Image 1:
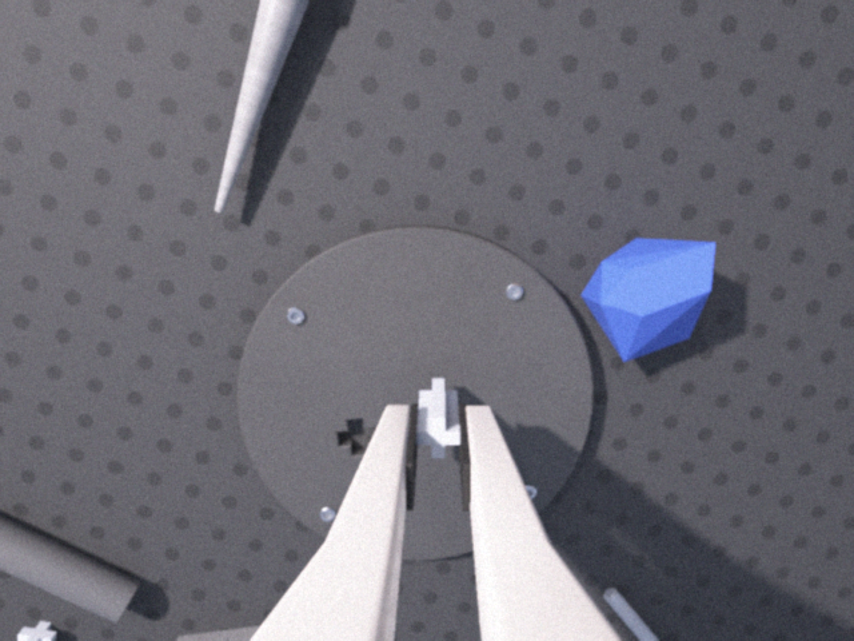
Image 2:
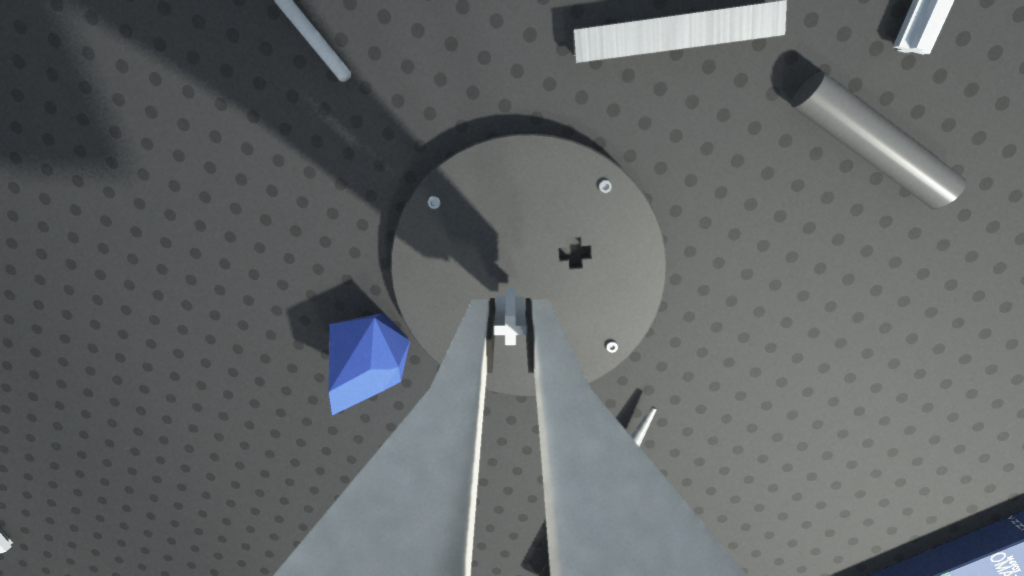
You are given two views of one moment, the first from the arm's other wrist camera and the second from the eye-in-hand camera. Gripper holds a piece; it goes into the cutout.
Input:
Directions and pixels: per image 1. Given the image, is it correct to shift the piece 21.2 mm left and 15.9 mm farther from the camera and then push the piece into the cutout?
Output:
Not yet. Tilt the piece's tail end 3.0 degrees right, pivoting on its tip. Roll it 5.9 degrees counterclockwise, as seen from its tail end. Then make that move, and slide it straight in.
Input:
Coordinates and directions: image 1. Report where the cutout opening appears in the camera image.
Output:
[357, 437]
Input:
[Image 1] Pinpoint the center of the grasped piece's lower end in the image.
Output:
[438, 396]
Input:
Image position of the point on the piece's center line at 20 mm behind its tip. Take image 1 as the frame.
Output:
[438, 428]
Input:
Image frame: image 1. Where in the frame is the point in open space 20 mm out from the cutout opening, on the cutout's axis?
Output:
[351, 473]
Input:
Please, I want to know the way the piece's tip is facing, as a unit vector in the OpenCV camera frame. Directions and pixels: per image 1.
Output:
[0.02, -0.26, 0.96]
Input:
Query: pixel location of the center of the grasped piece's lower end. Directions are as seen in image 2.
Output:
[510, 300]
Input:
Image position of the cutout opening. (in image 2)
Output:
[574, 253]
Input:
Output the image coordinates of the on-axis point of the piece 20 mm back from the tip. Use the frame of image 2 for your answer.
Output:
[510, 324]
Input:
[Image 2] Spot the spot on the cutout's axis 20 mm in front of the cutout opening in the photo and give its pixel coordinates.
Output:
[578, 271]
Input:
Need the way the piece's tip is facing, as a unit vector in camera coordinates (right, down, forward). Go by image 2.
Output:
[0.00, -0.34, 0.94]
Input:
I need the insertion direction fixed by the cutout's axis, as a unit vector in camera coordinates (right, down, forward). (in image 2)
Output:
[0.05, -0.34, 0.94]
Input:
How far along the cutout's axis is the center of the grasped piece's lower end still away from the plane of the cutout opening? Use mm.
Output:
7.7 mm
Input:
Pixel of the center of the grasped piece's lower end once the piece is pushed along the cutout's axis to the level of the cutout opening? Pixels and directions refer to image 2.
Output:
[511, 292]
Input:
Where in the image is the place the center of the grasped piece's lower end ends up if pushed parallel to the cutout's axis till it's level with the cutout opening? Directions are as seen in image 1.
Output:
[436, 385]
